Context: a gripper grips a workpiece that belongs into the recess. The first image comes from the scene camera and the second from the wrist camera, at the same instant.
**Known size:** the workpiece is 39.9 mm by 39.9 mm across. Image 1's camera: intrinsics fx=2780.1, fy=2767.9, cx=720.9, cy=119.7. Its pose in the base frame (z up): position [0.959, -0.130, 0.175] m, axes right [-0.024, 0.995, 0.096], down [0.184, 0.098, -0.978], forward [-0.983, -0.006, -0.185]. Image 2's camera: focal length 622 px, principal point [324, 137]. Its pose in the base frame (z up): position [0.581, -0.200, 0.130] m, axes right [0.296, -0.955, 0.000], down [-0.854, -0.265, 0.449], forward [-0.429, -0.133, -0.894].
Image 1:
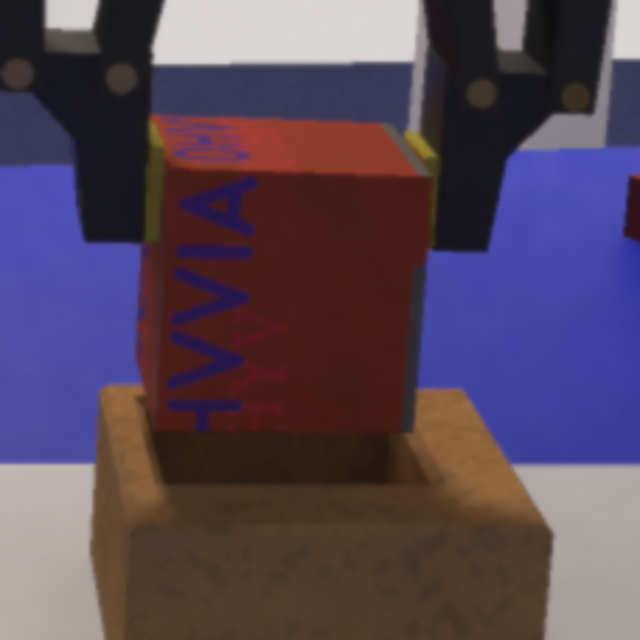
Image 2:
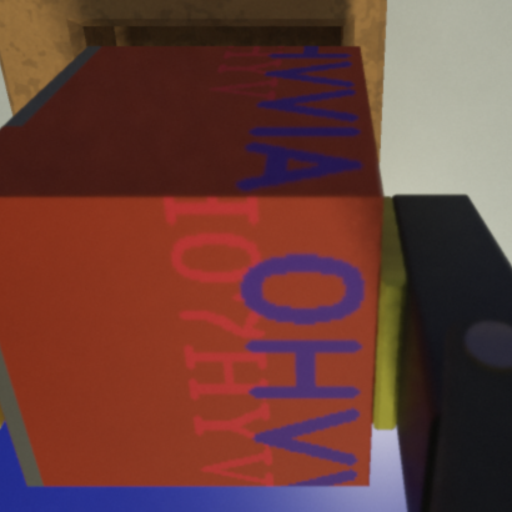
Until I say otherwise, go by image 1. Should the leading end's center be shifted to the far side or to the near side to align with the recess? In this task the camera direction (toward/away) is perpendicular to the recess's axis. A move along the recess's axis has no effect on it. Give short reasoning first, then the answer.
Image 1: leading end at [270, 393], recess at [285, 439]
Image 2: leading end at [233, 164], recess at [221, 146]
Let g be the gap along the axis, d the offset away from image 1's camera, and s the offset to the right in image 1
s ≈ -3.0 mm
In image 1 it looks 7.1 mm out along the axis: 0.95 g + 0.31 d = 7.1
In image 2 it looks 2.3 mm out along the axis: 0.48 g + 0.86 d + 0.18 s = 2.3
Solving: g = 7.8 mm, d = -1.1 mm
Final answer: far side

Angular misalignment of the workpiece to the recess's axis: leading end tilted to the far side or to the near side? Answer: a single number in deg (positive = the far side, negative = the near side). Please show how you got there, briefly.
Leading end at [270, 393]
30 mm back along its center line: [282, 213]
If it were straight, that would be at [282, 213]
The difference has a component of 0.0 px to the near side
At about 1.45 px/mm, that's 0.0 / 1.45 = 0.0 mm
Its rear end leans asin(0.0 / 30) = 0° that way
Final answer: 0
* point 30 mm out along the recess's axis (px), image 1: [298, 260]
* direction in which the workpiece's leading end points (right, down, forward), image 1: [-0.10, 0.98, 0.19]
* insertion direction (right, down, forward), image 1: [-0.10, 0.98, 0.19]
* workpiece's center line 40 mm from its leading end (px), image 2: [182, 353]
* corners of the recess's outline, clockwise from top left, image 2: [79, 29], [343, 29], [340, 245], [118, 245]
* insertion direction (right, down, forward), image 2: [0.00, -0.45, 0.89]
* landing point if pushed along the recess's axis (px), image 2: [239, 142]
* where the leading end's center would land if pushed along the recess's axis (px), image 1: [266, 440]

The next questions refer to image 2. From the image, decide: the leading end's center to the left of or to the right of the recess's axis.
right
